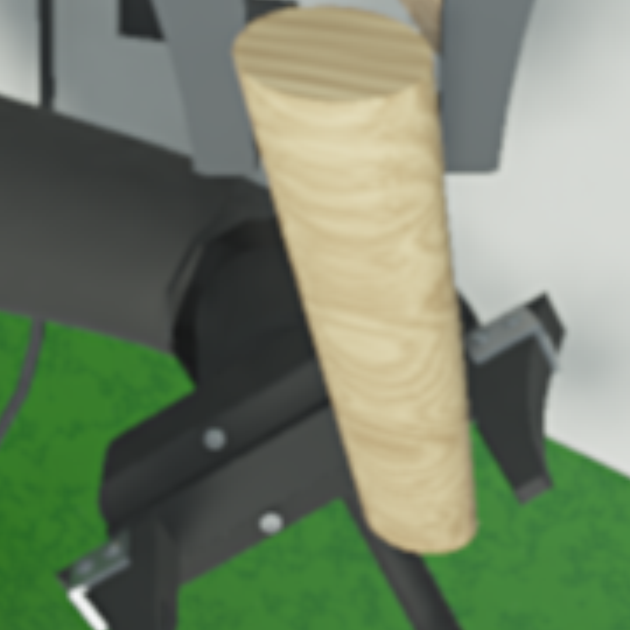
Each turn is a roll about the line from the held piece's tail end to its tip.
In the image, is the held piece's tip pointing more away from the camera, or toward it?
Away

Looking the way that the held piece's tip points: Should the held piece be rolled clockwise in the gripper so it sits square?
No

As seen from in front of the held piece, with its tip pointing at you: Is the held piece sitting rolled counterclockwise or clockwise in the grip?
Counterclockwise
